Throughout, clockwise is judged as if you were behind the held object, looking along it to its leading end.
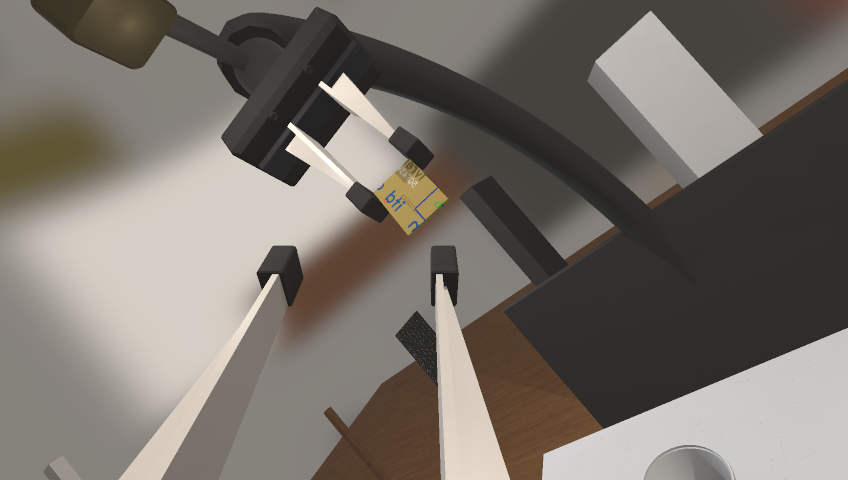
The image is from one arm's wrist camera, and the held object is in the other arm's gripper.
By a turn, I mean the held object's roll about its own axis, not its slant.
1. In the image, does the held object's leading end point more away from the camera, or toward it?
toward
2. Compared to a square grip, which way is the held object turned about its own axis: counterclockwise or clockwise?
counterclockwise
